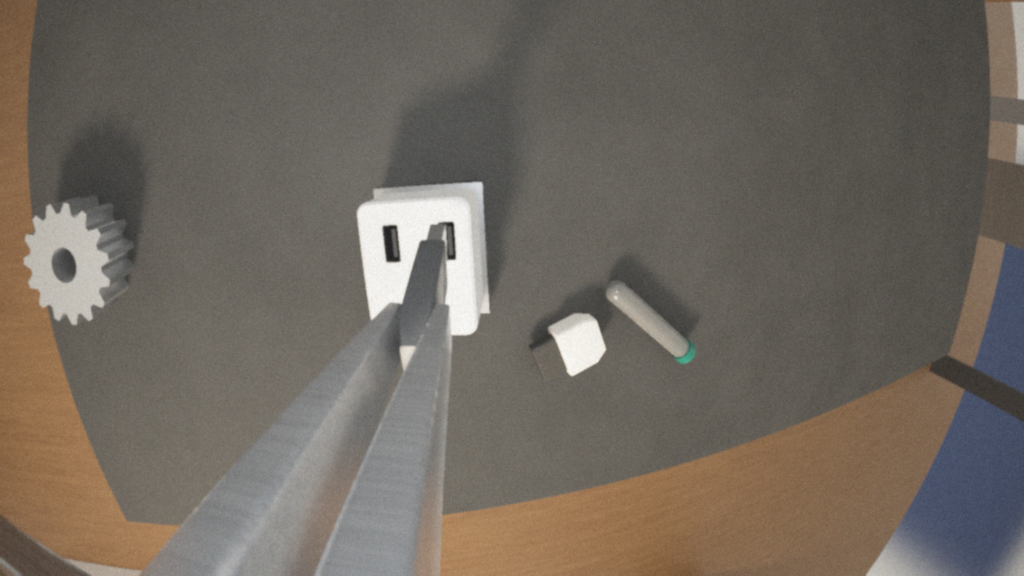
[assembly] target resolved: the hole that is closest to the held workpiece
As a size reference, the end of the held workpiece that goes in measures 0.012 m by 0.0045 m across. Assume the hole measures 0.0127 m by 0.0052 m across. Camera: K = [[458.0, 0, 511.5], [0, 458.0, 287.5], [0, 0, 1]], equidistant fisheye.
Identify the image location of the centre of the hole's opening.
[447, 241]
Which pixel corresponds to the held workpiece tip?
[438, 241]
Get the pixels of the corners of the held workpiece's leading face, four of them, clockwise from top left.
[429, 223], [445, 223], [447, 259], [432, 259]
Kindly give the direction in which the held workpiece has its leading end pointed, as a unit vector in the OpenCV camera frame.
[-0.03, -0.57, 0.82]
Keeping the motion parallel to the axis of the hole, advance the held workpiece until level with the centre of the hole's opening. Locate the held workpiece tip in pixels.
[447, 231]
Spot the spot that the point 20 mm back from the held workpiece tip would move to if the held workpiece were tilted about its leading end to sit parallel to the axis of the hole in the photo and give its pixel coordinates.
[424, 259]
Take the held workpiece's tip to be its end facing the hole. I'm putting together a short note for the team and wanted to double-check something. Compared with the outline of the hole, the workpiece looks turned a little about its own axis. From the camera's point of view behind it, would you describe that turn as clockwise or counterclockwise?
Clockwise
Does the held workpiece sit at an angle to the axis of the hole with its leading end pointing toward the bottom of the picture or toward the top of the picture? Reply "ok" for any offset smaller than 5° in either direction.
Up
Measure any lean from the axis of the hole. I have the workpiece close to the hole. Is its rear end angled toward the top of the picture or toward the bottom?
Bottom
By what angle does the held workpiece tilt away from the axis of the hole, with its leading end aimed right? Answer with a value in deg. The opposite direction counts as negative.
-3.0
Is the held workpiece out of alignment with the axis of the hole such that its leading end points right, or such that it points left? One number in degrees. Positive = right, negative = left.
-3.0
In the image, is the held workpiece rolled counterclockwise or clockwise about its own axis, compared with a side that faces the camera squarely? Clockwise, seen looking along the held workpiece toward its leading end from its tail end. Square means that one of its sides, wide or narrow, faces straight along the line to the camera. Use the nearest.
Counterclockwise
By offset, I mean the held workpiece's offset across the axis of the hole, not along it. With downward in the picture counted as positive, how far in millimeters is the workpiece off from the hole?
-3.2 mm
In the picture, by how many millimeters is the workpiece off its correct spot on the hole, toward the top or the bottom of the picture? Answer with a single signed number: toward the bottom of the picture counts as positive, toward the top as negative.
-3.2 mm
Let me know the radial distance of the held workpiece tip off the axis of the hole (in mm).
3.2
